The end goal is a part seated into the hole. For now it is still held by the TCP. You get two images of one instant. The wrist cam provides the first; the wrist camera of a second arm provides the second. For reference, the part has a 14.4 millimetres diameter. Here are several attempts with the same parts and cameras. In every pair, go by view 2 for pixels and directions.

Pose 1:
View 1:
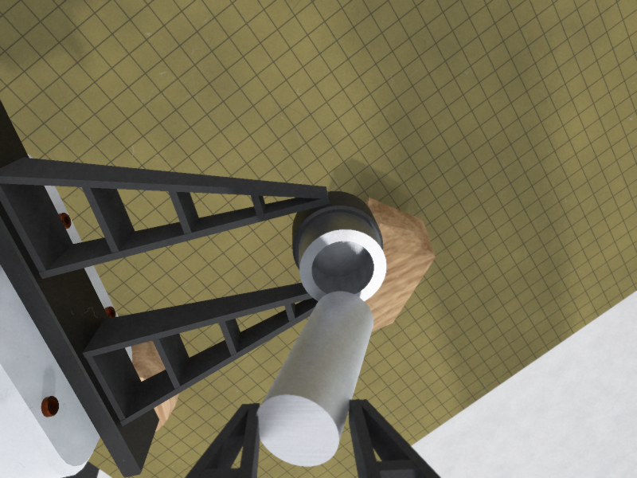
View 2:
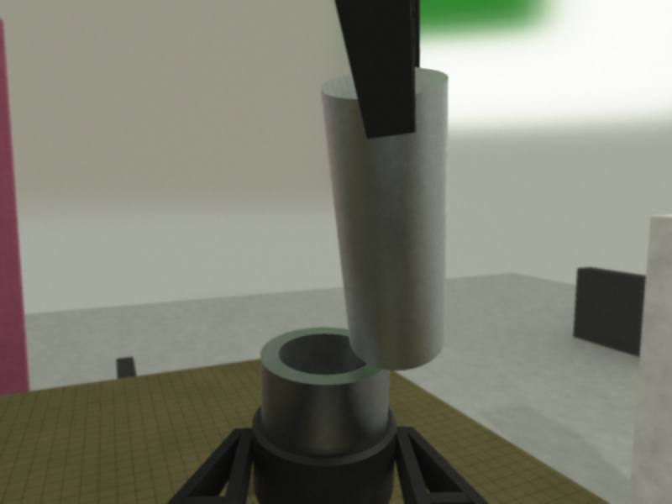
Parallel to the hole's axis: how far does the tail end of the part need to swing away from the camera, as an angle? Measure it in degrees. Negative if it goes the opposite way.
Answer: 18

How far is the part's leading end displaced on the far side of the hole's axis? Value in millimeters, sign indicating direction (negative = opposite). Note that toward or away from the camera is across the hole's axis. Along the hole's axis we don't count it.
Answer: -1

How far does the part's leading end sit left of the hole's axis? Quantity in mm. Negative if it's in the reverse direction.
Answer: -11
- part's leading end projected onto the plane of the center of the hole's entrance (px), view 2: [395, 359]
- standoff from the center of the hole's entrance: 4 mm

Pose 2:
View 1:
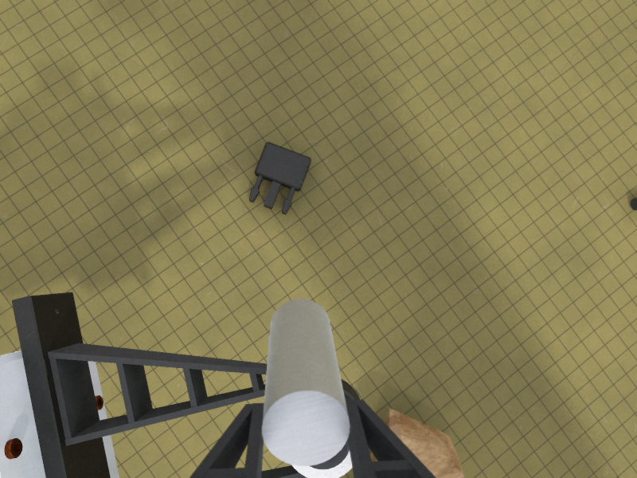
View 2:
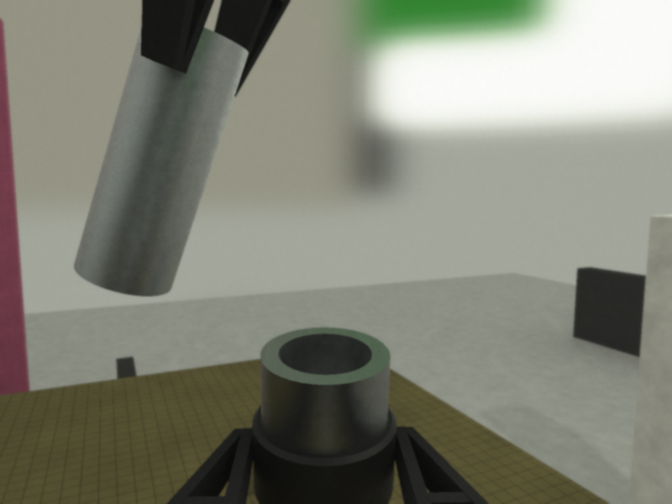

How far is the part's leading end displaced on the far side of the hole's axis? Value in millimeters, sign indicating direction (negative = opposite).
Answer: 8

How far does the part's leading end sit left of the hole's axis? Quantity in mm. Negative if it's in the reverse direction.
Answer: 30
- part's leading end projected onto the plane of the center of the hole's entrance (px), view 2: [131, 346]
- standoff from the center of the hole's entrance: 12 mm

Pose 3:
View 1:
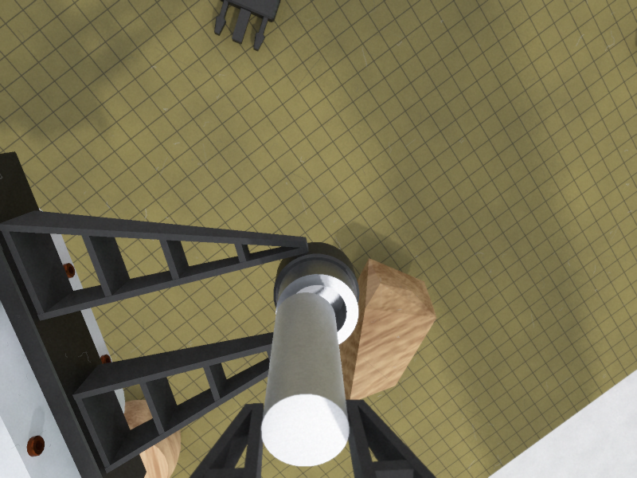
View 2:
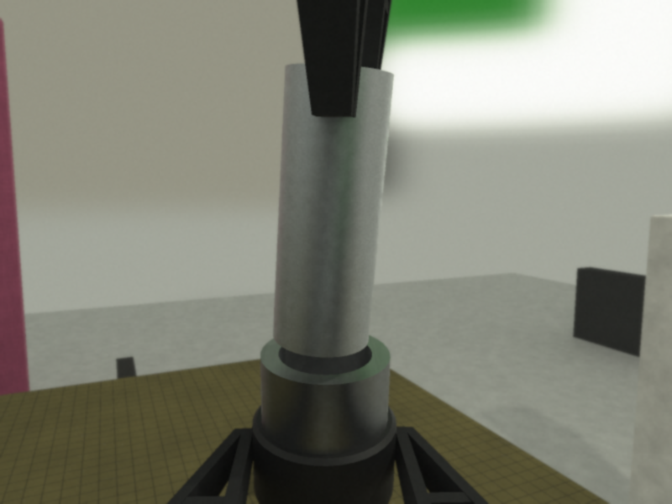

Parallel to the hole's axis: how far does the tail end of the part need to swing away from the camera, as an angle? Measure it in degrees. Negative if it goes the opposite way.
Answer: 1

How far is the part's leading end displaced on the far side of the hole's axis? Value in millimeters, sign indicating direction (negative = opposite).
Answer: -3

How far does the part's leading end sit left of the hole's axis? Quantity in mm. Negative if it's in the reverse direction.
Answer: 1
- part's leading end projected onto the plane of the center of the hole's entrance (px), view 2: [320, 360]
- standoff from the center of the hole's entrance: 4 mm
